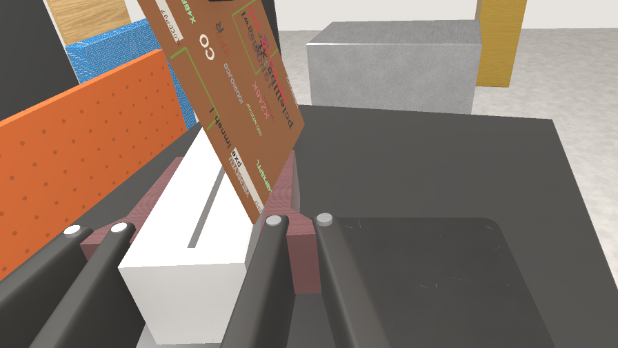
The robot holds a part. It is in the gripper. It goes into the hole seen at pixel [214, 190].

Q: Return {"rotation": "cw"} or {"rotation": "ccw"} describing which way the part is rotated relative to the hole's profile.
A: {"rotation": "cw"}
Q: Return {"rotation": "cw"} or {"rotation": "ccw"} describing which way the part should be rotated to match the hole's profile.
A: {"rotation": "ccw"}
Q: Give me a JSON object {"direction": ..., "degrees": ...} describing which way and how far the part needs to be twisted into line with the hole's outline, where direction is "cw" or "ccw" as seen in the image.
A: {"direction": "ccw", "degrees": 12}
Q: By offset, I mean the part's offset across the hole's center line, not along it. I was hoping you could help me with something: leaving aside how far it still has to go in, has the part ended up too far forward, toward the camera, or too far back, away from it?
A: forward
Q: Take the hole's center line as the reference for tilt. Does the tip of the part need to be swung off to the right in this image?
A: No.
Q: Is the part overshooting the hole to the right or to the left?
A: right
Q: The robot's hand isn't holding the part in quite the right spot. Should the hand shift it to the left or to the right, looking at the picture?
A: It should shift it to the left.
